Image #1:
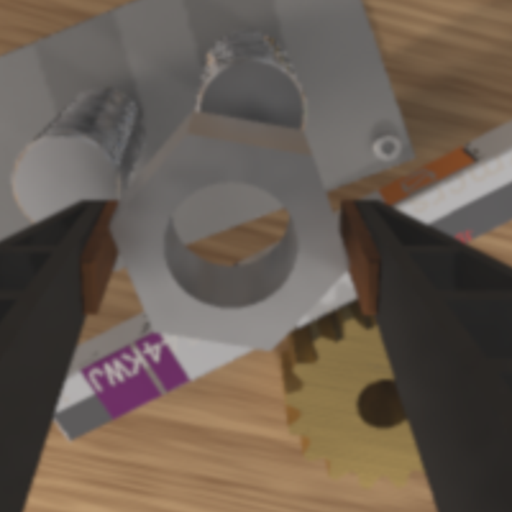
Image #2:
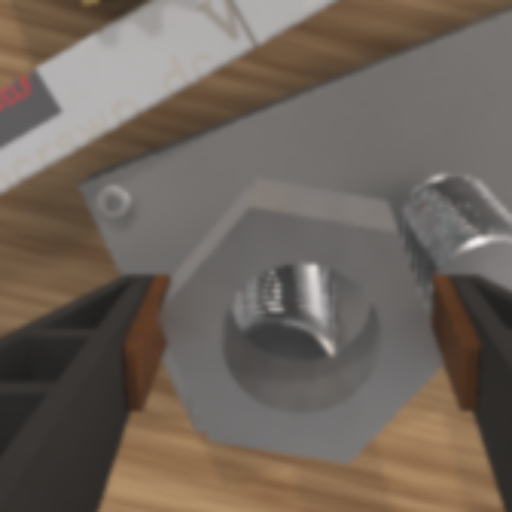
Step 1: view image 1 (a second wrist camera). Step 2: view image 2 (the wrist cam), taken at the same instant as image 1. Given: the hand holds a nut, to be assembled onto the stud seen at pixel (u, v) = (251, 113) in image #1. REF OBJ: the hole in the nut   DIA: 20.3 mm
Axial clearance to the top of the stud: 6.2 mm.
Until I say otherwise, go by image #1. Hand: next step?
Move the nut 3.6 mm right and 15.6 mm toward the top of the picture. Then slide it straight on.
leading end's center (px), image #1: [230, 210]
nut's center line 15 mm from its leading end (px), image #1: [230, 242]
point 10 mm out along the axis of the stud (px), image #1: [253, 126]
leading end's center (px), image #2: [301, 296]
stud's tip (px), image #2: [278, 378]
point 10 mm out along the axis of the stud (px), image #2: [276, 406]
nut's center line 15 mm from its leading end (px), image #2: [301, 334]
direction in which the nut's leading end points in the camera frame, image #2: [0.00, -0.28, 0.96]
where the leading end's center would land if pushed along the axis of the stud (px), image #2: [301, 282]
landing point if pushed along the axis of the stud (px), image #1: [230, 199]
